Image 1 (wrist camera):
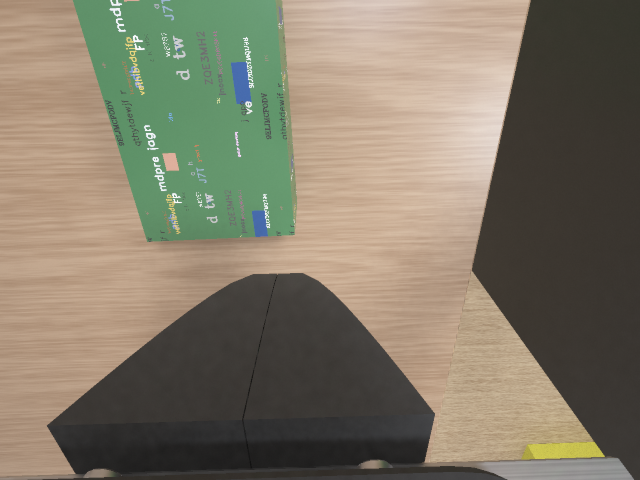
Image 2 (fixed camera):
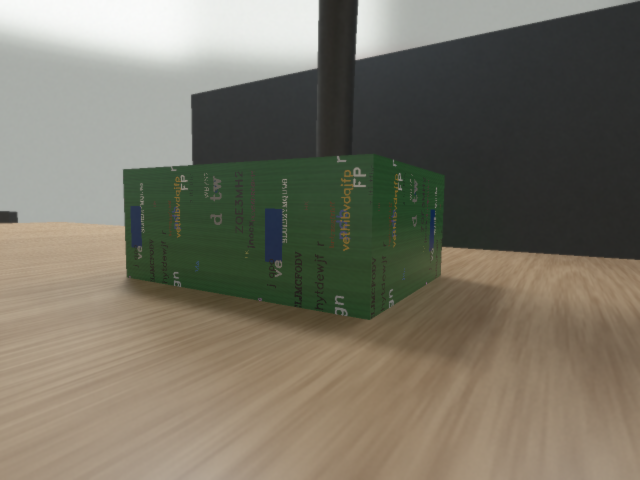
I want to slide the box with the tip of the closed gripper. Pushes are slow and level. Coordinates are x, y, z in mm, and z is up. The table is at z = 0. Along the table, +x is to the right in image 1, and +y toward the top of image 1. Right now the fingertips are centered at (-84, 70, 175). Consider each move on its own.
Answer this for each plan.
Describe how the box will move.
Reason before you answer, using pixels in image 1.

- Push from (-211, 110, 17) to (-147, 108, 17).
Center of mass: (212, 125)
Path: (87, 85) to (194, 87)
Looking along the push, its line passes 21 mm left of the center of mass.
Pushing on the left turns it clockwise.
Answer: It slides, and turns clockwise by about 15° (seen from above).

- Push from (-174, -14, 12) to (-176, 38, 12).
Center of mass: (212, 125)
Path: (186, 254) to (171, 192)
Looking along the push, its line passes 42 mm left of the center of mass.
Pushing on the left turns it clockwise.
Answer: It slides, and turns clockwise by about 10° (seen from above).
